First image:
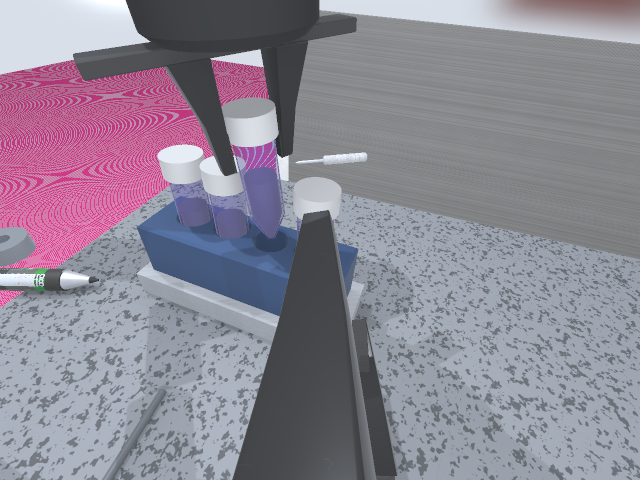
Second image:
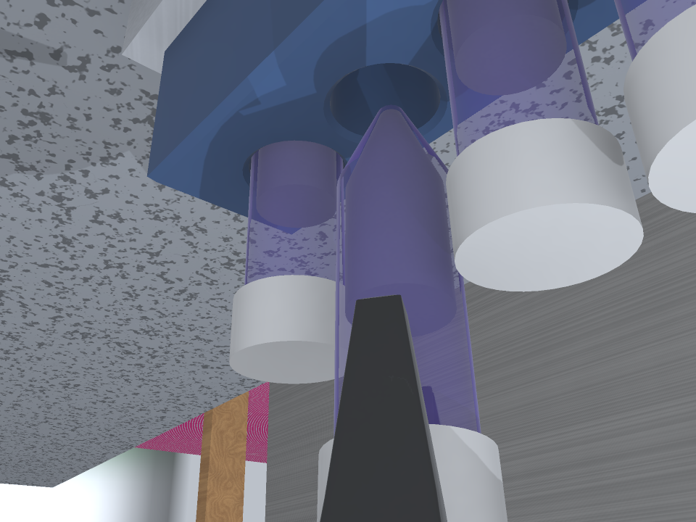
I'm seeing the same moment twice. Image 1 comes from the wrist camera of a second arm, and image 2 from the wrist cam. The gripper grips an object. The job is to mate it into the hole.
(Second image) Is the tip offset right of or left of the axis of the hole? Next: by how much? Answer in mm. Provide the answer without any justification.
Right, 1.0 mm
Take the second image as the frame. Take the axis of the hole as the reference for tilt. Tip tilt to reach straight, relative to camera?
6.2° toward the camera.
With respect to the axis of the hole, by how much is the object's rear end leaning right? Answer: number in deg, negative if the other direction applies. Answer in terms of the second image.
-0.8
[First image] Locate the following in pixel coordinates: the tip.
[271, 236]
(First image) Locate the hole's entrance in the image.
[271, 239]
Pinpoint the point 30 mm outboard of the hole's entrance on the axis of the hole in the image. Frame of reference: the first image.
[269, 201]
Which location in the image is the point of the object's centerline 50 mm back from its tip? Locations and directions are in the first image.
[259, 171]
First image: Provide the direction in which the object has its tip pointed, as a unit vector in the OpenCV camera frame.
[0.03, 0.72, 0.69]
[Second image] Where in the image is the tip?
[390, 114]
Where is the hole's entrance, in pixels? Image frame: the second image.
[385, 108]
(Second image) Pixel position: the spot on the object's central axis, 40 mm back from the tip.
[398, 276]
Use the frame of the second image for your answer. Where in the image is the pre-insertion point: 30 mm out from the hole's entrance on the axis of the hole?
[393, 231]
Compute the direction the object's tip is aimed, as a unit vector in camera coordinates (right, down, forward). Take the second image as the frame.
[0.00, -0.83, 0.56]
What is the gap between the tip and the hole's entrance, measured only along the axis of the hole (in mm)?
1.5 mm
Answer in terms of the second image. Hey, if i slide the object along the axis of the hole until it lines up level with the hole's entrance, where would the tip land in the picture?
[390, 109]
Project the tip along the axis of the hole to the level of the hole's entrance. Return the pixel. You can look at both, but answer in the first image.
[271, 238]
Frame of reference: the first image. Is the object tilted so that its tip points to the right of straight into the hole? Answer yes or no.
yes
